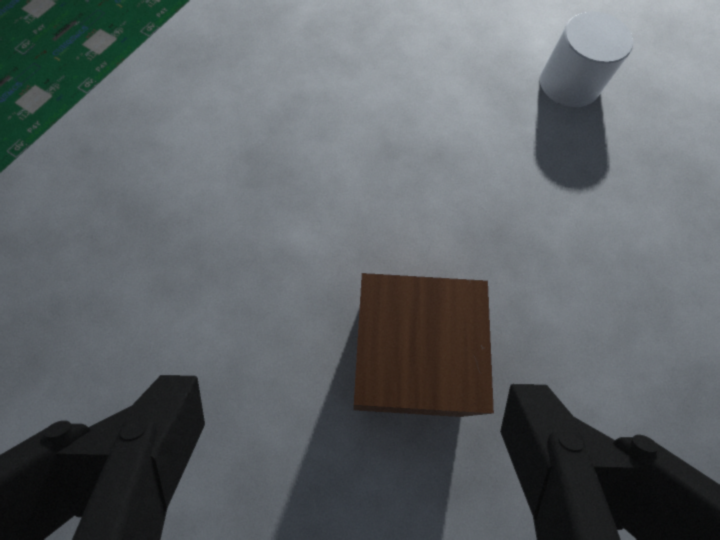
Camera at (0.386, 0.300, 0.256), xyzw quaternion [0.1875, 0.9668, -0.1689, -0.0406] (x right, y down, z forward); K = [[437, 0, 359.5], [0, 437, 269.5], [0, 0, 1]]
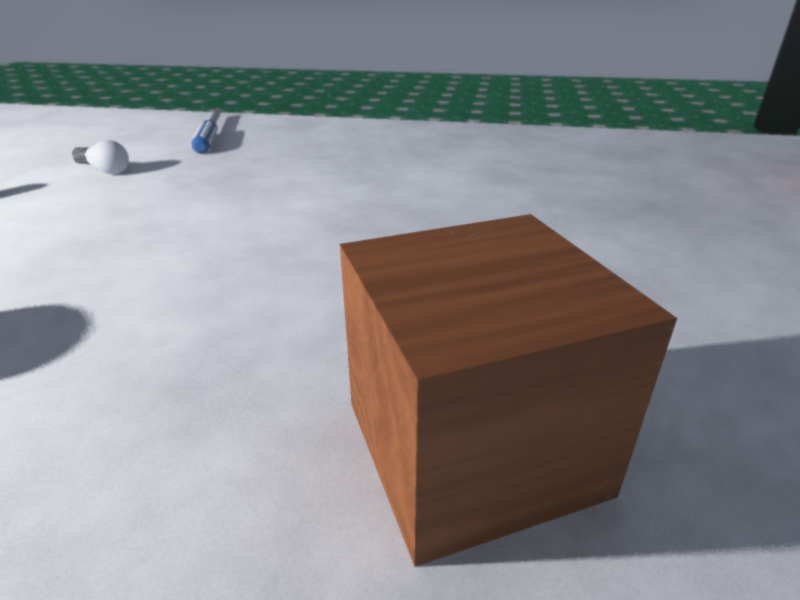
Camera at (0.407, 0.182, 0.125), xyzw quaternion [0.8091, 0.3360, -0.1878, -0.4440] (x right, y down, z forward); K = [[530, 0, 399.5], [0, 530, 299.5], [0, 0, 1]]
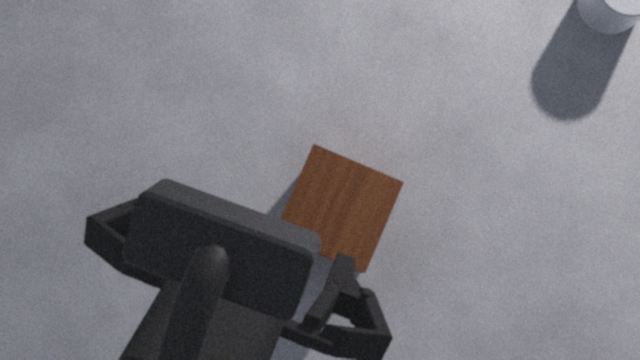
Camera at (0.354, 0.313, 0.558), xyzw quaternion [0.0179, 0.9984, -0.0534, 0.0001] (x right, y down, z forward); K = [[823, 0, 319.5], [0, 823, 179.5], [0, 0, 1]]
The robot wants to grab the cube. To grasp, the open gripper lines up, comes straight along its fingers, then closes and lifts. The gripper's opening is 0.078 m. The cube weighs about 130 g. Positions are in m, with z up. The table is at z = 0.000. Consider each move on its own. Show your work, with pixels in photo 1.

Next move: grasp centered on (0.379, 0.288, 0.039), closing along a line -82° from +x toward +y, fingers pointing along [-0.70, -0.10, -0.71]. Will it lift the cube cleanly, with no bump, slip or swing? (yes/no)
Open fingertips: (317, 329) and (400, 475)
Their height above the table: 0.039 m
Way in: clear.
The fingers overlap it by 0.013 m from their tips.
They meet a corner or a slope.
That's too steep for friction to hold.
Answer: no

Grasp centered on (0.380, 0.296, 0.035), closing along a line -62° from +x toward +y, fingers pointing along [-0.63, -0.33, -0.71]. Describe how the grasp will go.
Open fingertips: (301, 362) and (426, 473)
Their height above the table: 0.035 m
Way in: clear.
The fingers overlap it by 0.007 m from their tips.
They only catch its edge, so the first finger pushes it aside.
Answer: A finger catches its edge, and pushes it aside.

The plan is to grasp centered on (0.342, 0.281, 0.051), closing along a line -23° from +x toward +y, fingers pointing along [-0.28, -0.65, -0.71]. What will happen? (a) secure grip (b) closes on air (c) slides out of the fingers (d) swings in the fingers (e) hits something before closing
Open fingertips: (341, 349) and (508, 353)
Their height above the table: 0.051 m
Way in: clear.
The fingers overlap it by 0.021 m from their tips.
Width at the pads: 0.060 m
Once gripped, the pads press on it head-on.
Weight: about 130 g
Center of mass: (415, 350)
The pads can hold that.
Answer: a
